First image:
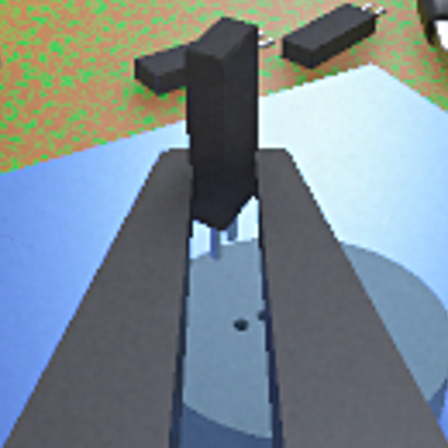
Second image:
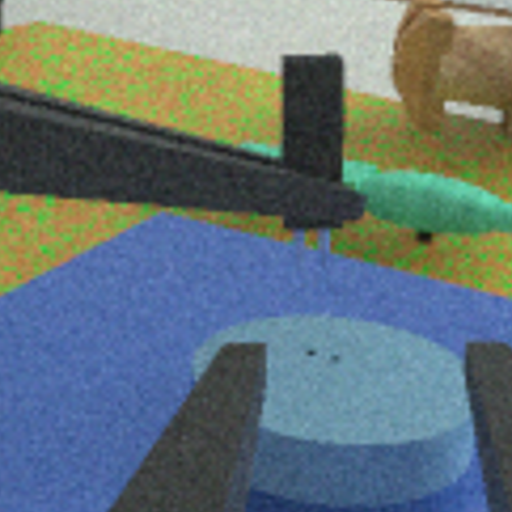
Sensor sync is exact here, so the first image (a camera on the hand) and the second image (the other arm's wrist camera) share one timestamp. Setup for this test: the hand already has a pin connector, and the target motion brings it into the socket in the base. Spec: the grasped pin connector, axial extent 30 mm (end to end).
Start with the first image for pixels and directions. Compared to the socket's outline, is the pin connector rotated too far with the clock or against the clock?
against
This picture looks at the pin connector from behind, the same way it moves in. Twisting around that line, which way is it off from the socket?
Counterclockwise.
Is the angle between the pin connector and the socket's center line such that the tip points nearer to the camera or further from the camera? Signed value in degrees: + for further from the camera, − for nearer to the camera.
+5
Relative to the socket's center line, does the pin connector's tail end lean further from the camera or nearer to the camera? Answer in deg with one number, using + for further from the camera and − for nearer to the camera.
-5
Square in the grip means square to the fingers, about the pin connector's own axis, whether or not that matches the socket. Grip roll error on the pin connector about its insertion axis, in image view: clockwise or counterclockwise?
clockwise
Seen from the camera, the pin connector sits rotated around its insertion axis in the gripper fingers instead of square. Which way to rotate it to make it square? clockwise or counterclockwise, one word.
counterclockwise
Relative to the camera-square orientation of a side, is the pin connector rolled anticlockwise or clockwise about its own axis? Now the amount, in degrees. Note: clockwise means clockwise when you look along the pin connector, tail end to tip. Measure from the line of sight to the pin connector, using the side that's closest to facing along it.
Hard to tell from this view: somewhere between 47 degrees clockwise and 15 degrees clockwise. A closer look or another angle would help.
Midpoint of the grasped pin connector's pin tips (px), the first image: [224, 247]
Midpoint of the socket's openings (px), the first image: [253, 320]
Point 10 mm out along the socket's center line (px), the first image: [256, 257]
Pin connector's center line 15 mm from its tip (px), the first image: [223, 147]
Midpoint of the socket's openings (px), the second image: [321, 355]
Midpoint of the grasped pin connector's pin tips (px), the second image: [312, 266]
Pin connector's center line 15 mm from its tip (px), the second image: [312, 163]
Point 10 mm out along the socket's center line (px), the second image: [328, 288]
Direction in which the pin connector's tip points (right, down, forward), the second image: [-0.01, 0.95, 0.32]
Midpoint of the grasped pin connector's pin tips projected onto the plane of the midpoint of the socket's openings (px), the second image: [304, 344]
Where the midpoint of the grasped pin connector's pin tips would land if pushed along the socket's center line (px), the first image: [221, 321]
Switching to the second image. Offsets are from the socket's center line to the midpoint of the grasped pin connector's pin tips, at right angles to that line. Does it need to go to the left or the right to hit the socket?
right
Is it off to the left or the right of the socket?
left
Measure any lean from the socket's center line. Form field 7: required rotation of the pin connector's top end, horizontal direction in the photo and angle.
Right, 5°
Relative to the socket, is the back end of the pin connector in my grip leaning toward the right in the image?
No
